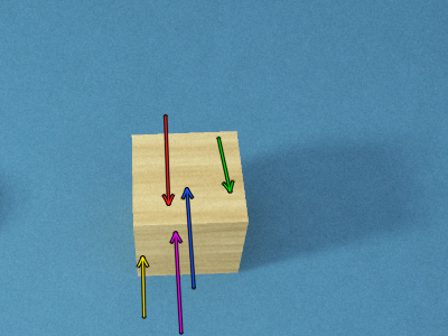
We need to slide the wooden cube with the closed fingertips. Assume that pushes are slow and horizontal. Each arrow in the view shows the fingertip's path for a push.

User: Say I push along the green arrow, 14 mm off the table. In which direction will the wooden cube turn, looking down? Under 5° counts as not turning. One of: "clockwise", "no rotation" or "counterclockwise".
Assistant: clockwise
